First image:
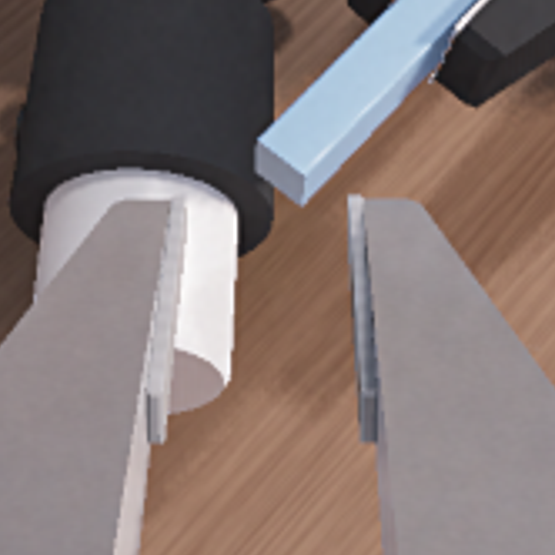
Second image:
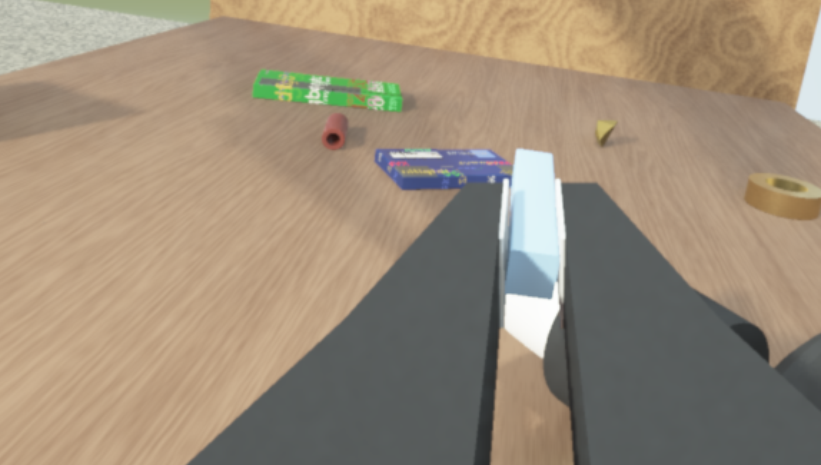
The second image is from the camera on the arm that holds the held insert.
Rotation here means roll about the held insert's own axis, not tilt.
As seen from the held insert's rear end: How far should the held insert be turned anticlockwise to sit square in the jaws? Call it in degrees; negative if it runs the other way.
8.7
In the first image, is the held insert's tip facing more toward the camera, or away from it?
Toward
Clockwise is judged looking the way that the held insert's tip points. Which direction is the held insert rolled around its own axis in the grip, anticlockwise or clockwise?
Clockwise
